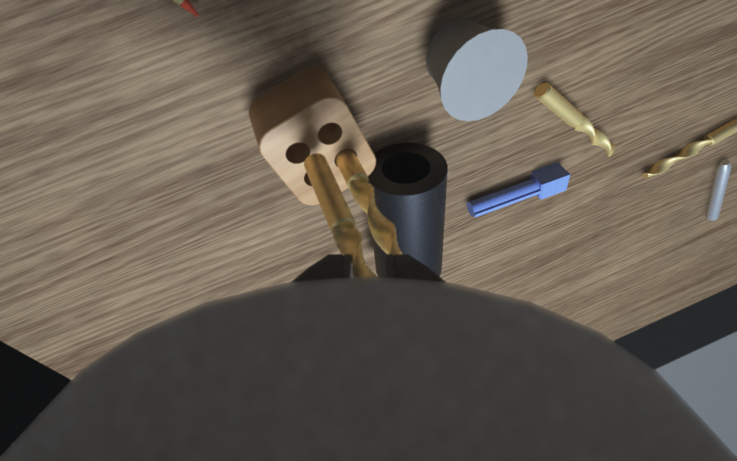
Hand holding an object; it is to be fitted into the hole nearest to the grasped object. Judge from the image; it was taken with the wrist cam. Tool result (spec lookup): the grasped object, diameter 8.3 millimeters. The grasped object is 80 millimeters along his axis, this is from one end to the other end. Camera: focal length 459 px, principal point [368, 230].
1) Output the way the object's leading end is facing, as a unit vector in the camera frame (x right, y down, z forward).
[-0.33, -0.68, 0.65]
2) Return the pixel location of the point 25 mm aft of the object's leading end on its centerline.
[334, 206]
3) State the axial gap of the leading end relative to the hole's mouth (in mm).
7.8 mm
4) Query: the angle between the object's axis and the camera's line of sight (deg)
38.7°
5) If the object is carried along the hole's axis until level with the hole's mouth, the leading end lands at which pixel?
[309, 149]
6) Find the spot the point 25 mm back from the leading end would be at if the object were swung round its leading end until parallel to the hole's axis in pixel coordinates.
[334, 205]
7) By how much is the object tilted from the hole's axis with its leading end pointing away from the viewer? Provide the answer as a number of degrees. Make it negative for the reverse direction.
-0.7
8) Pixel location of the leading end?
[314, 161]
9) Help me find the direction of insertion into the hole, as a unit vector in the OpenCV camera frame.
[-0.33, -0.67, 0.66]
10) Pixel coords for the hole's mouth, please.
[298, 153]
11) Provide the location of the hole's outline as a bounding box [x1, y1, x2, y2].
[285, 142, 310, 163]
